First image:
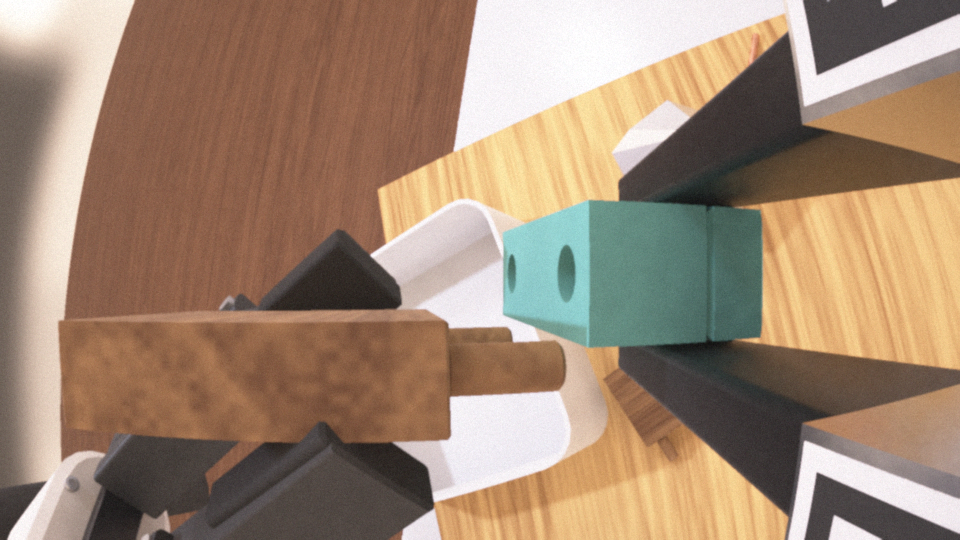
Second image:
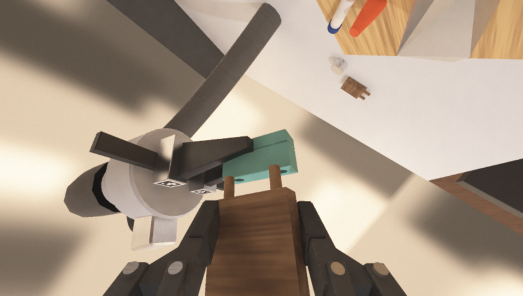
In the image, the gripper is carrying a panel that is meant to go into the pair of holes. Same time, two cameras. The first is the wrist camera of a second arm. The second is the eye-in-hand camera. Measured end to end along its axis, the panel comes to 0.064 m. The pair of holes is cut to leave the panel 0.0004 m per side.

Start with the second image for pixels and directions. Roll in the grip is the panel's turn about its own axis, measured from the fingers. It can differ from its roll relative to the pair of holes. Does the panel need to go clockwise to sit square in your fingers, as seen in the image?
Yes
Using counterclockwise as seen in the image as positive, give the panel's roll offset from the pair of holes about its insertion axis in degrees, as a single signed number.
2
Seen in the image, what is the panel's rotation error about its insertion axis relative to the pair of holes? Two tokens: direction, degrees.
anticlockwise 2
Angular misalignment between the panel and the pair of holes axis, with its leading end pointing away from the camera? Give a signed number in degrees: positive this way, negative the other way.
1
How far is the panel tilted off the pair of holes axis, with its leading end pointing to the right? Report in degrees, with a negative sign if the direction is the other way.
0
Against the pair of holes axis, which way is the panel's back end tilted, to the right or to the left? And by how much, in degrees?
0°
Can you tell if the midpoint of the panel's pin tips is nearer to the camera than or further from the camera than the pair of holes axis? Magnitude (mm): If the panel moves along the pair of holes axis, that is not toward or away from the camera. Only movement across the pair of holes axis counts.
nearer, 11.2 mm
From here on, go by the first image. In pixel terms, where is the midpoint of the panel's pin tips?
(530, 352)
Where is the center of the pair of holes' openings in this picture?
(533, 273)
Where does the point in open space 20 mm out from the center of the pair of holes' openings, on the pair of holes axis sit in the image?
(405, 273)
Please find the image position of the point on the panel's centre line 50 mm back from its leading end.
(217, 357)
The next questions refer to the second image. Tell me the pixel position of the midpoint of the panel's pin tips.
(250, 171)
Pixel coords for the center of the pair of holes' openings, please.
(259, 176)
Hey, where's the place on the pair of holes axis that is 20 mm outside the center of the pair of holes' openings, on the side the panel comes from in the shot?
(261, 206)
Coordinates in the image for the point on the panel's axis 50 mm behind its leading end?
(253, 268)
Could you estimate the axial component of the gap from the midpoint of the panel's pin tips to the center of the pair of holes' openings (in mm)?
0.4 mm
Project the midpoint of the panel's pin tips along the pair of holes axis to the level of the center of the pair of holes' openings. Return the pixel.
(250, 171)
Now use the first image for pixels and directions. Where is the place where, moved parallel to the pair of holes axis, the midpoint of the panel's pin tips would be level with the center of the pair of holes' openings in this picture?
(533, 352)
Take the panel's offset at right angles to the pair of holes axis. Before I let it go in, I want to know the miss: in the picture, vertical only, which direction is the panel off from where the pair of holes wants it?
Down
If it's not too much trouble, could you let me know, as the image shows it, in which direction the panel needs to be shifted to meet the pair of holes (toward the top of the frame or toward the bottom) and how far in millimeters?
Toward the top of the frame, 12.5 mm
